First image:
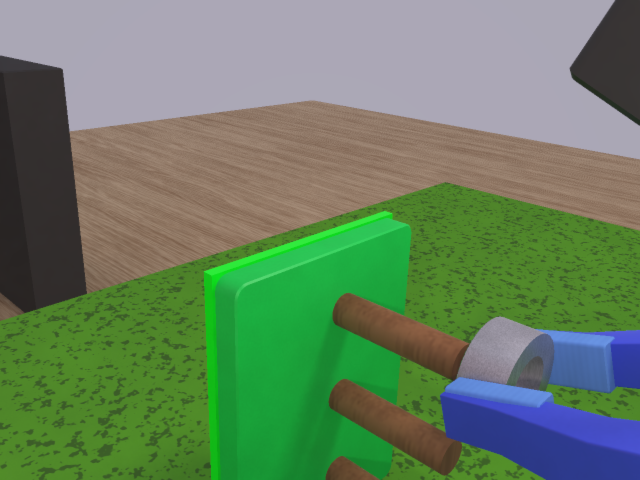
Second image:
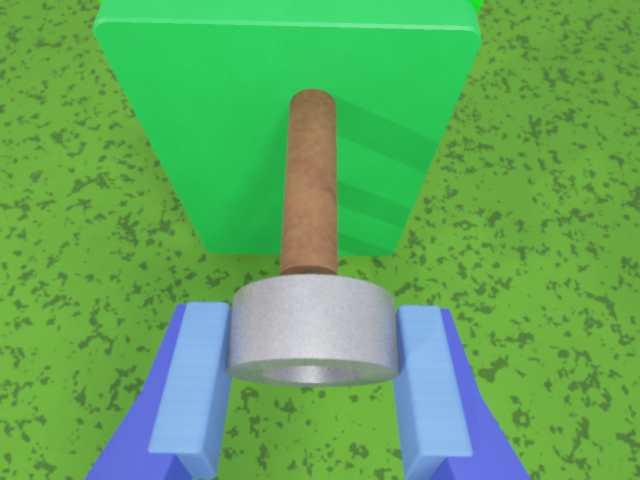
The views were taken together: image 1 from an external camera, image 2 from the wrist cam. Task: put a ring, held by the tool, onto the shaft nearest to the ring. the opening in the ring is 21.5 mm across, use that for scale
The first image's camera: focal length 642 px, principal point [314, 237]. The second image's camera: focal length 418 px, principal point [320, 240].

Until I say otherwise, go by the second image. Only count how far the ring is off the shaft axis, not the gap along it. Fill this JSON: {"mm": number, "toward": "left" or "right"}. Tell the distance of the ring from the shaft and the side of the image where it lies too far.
{"mm": 1, "toward": "right"}
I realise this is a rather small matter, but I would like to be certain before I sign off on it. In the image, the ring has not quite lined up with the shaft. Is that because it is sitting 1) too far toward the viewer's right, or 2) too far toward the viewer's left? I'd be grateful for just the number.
1
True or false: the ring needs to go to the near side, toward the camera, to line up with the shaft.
False
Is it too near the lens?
Yes
